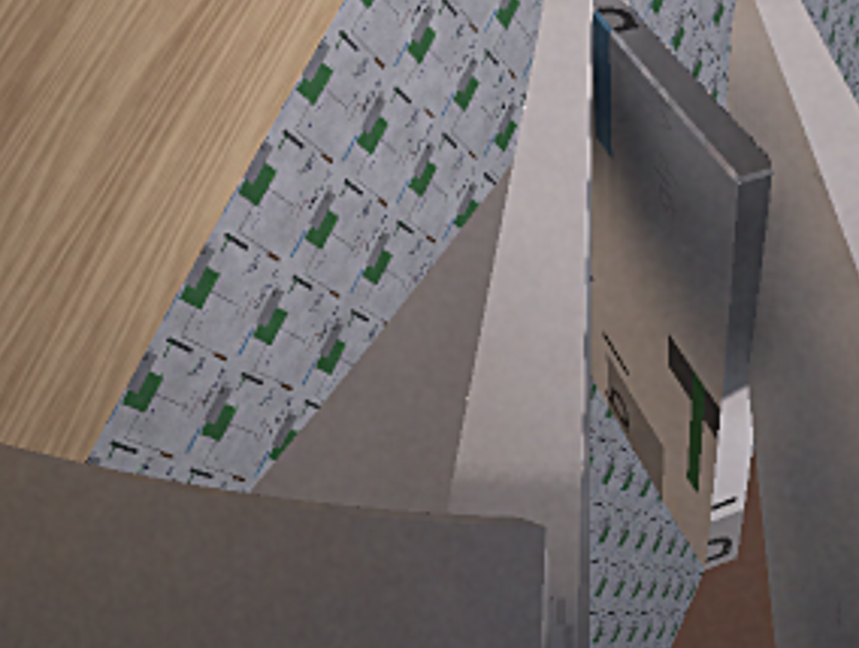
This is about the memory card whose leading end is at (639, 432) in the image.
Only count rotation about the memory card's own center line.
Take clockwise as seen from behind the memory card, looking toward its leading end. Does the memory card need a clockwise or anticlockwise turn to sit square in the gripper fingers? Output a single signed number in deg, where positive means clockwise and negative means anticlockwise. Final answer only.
+22
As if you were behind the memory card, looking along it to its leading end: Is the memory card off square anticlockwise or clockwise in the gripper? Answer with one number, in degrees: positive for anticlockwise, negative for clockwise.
+22
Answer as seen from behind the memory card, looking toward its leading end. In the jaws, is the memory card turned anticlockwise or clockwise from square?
Anticlockwise
